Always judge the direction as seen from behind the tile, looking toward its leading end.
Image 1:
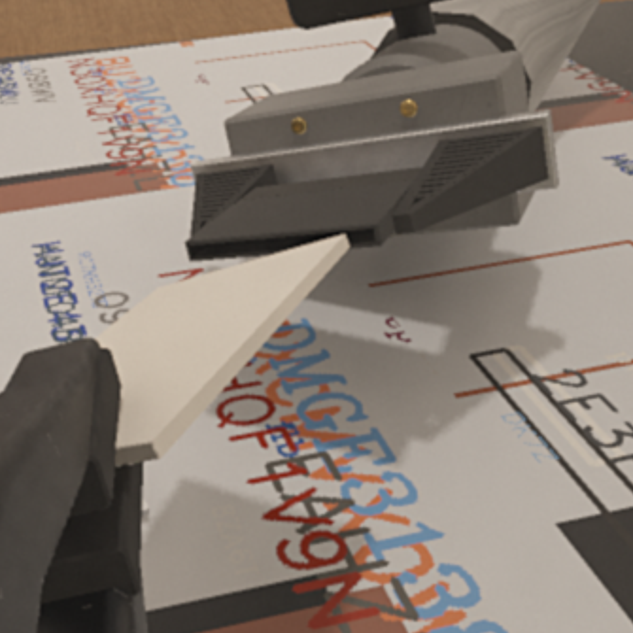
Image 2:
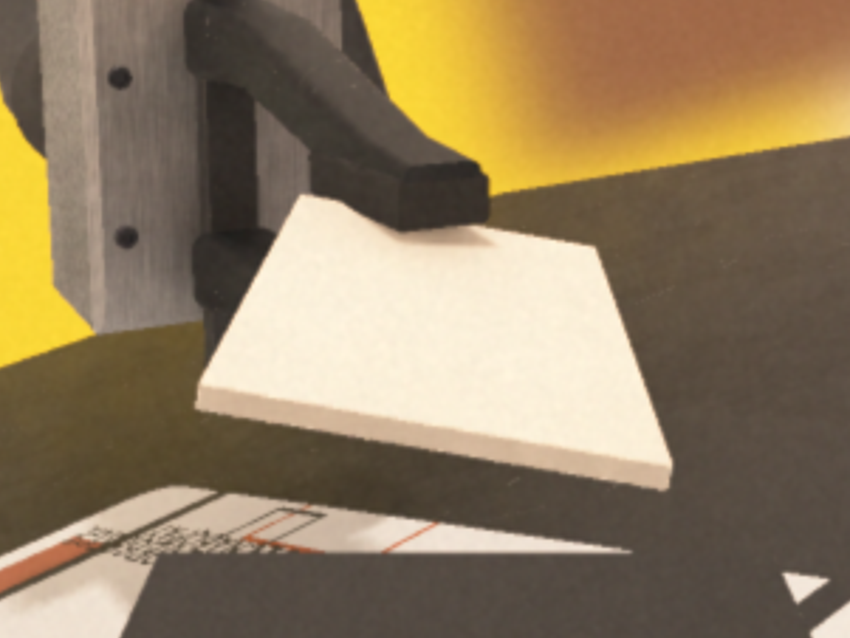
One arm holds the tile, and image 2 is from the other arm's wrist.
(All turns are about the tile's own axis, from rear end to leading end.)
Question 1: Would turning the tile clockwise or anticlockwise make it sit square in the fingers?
clockwise
